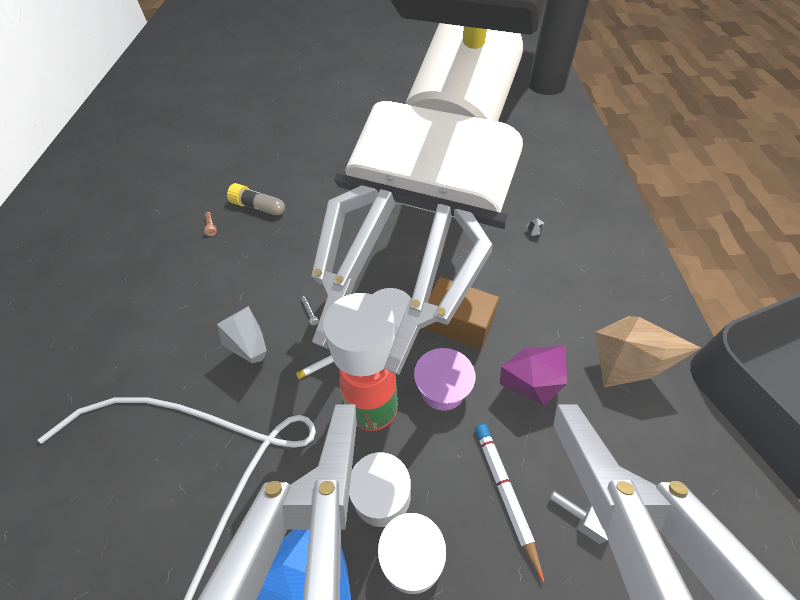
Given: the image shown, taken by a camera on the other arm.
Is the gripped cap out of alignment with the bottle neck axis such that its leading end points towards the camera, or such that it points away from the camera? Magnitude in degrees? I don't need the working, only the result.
0°

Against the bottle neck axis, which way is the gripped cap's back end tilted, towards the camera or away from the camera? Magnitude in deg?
0°

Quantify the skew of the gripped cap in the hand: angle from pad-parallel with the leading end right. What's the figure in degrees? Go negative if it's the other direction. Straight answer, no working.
0

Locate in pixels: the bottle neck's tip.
(364, 363)

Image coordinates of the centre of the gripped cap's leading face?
(363, 347)

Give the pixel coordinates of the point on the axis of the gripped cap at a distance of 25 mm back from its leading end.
(359, 323)

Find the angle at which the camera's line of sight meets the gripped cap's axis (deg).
31°

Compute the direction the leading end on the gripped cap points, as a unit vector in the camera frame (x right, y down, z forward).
[0.04, 0.61, 0.79]

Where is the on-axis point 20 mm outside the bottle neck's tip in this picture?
(361, 346)

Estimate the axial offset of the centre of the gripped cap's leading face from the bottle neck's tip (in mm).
19 mm

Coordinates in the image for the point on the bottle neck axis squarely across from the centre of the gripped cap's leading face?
(362, 347)

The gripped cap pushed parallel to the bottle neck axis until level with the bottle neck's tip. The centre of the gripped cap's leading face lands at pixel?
(365, 363)

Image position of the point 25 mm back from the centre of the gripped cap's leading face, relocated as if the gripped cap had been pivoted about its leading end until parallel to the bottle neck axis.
(359, 324)
